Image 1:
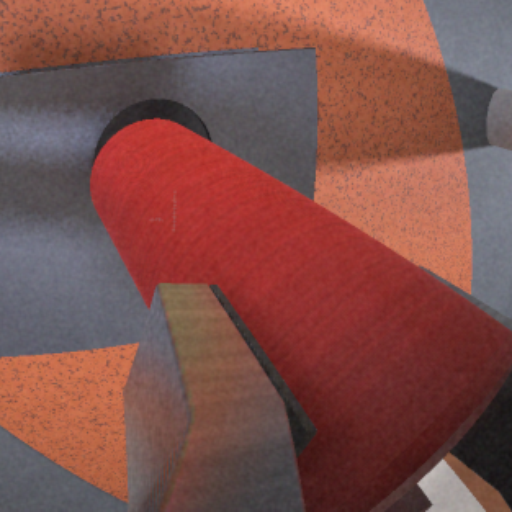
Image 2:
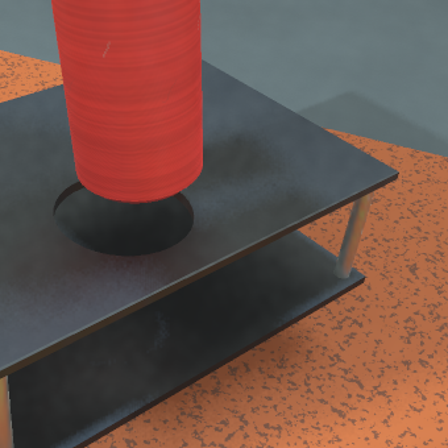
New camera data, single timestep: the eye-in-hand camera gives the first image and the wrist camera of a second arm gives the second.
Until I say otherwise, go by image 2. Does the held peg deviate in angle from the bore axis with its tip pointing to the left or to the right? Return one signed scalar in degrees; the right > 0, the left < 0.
7
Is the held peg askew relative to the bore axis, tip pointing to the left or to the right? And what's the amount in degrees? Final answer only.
Right, 7°
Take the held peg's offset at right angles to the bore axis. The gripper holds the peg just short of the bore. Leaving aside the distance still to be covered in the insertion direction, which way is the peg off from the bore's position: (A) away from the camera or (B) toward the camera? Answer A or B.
A
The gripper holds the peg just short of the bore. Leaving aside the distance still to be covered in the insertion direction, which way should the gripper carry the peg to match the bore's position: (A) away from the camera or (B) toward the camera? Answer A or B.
B
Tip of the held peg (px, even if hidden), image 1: (147, 176)
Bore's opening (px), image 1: (155, 161)
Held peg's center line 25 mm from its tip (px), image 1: (188, 218)
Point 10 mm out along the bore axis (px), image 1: (165, 171)
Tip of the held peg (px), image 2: (140, 171)
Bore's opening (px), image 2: (124, 212)
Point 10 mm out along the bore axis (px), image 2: (125, 178)
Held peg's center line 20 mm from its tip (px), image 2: (134, 98)
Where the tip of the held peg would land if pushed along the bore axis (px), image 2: (138, 204)
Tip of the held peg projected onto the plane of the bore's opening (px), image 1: (138, 166)
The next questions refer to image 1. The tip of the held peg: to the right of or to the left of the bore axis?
Left
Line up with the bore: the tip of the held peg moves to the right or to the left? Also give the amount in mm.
Right, 4.9 mm
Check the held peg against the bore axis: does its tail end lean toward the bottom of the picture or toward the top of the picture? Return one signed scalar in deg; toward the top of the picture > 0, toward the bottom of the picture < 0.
-3
